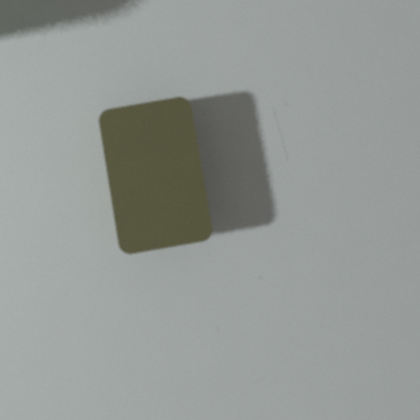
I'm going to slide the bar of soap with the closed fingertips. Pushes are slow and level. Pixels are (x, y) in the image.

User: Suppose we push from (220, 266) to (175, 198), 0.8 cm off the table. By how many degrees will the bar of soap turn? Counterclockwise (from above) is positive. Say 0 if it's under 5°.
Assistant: 0
